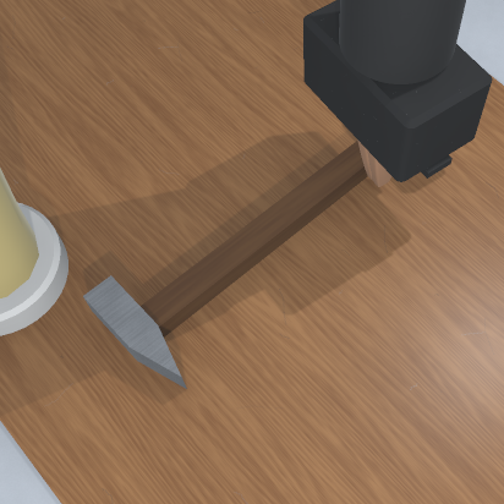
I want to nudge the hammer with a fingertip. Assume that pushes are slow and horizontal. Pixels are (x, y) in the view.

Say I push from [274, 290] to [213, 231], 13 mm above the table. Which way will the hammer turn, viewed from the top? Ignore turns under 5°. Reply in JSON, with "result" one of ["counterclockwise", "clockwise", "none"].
{"result": "counterclockwise"}
